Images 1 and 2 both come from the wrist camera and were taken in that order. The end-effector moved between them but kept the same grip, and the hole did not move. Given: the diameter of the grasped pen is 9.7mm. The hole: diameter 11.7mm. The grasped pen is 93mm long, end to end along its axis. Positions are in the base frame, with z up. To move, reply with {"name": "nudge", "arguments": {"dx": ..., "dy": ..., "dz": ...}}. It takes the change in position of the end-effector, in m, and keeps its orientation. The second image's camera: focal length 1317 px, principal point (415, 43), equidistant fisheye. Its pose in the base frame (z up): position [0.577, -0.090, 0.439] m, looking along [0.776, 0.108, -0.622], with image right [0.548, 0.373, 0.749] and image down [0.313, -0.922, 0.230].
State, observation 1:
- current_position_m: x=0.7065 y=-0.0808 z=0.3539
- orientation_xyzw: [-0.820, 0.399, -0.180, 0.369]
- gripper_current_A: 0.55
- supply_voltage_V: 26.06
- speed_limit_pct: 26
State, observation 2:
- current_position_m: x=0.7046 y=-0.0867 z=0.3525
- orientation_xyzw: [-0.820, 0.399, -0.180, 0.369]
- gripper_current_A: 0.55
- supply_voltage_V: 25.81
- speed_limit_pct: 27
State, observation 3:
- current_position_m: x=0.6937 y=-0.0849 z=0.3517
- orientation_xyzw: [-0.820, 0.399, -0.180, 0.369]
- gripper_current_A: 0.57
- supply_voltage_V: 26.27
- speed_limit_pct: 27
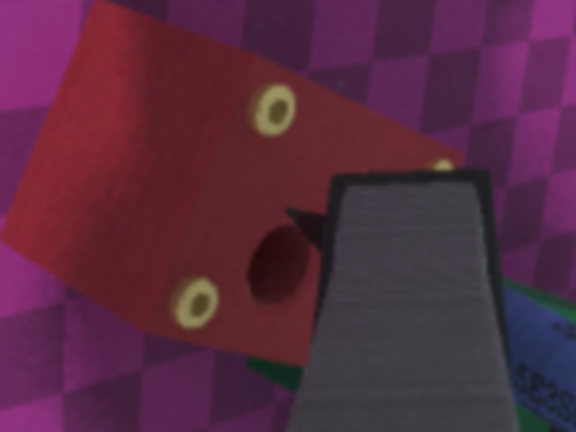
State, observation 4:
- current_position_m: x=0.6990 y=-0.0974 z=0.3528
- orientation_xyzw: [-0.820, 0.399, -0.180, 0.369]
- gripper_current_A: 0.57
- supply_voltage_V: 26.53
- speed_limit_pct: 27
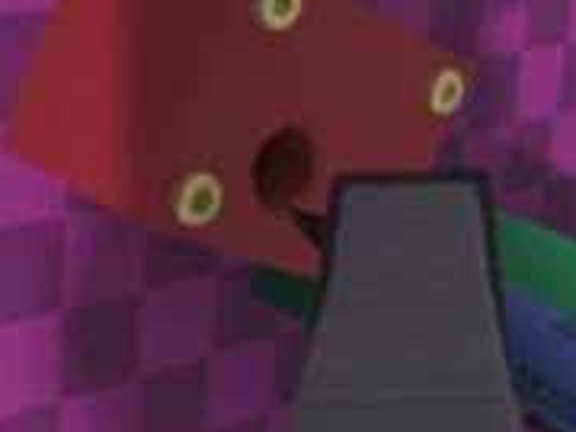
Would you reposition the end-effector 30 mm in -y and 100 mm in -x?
{"name": "nudge", "arguments": {"dx": -0.1000, "dy": -0.0300, "dz": 0.0000}}
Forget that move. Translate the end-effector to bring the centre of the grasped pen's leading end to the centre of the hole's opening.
{"name": "nudge", "arguments": {"dx": -0.0001, "dy": 0.0048, "dz": -0.0024}}
